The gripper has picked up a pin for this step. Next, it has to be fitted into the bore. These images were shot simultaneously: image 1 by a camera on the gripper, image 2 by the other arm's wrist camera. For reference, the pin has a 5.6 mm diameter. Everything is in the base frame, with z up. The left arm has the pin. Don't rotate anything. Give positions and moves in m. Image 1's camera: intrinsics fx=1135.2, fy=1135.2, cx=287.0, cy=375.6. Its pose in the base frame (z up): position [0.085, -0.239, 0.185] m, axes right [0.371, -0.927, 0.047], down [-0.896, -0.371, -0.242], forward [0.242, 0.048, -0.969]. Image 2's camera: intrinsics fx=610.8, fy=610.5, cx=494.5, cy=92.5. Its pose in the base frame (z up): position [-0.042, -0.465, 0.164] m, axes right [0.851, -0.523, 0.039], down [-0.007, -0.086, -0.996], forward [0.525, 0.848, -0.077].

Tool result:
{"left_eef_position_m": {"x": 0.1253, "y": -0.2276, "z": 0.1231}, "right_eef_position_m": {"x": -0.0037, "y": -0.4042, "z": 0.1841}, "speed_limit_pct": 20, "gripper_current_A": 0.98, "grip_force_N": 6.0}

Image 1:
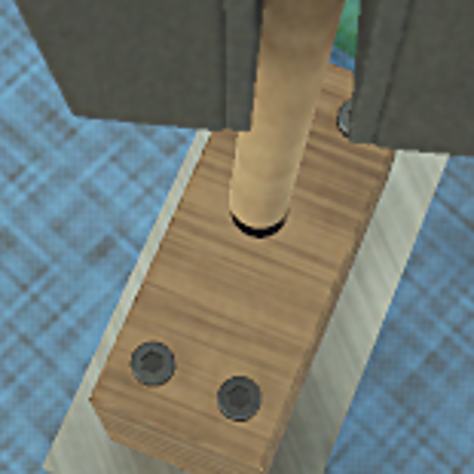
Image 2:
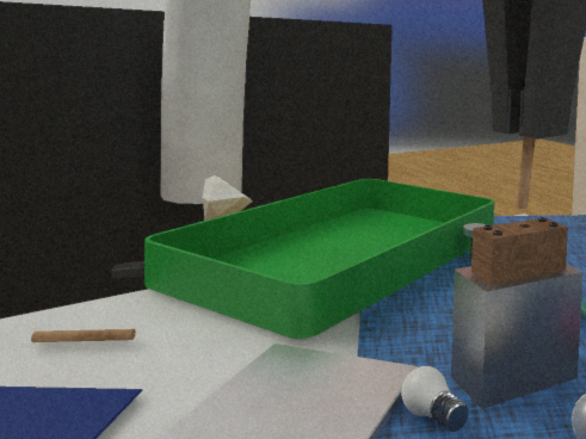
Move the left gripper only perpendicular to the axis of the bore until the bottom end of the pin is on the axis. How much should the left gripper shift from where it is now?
{"x": 0.0028, "y": 0.0008, "z": 0.0000}
